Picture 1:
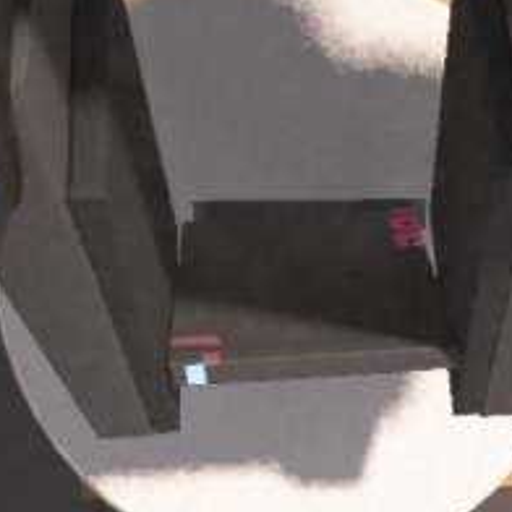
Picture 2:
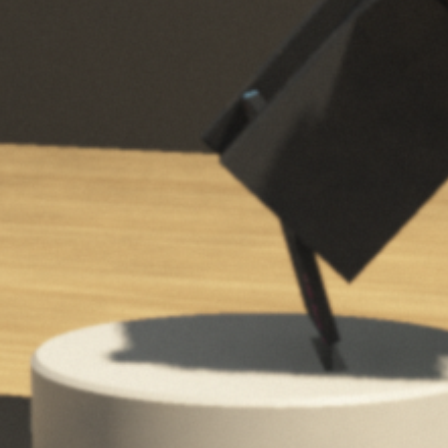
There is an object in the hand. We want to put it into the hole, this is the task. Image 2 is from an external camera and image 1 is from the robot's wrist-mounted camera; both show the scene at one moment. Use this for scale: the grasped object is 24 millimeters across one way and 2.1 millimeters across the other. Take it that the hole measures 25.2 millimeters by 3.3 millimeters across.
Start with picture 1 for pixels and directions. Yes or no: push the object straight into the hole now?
No. Swing the object's tail end 2.0 deg left and 16.9 deg up in the image, pivoting on its leading end. Move the object 1.4 mm right and 0.7 mm up in the image. Then slide it straight in.
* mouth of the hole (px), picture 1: (310, 215)
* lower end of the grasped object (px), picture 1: (298, 225)
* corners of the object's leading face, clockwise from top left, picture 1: (182, 221), (411, 209), (411, 229), (185, 240)
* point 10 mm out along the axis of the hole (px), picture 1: (312, 220)
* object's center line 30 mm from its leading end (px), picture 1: (316, 355)
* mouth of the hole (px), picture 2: (328, 353)
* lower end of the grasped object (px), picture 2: (322, 326)
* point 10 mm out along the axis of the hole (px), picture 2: (329, 281)
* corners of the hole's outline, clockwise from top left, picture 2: (309, 337), (332, 337), (348, 371), (324, 371)
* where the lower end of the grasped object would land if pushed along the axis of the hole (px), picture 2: (322, 351)
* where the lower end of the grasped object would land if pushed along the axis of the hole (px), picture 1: (298, 223)

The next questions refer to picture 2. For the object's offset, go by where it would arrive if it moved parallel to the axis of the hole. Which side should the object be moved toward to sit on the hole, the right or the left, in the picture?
right
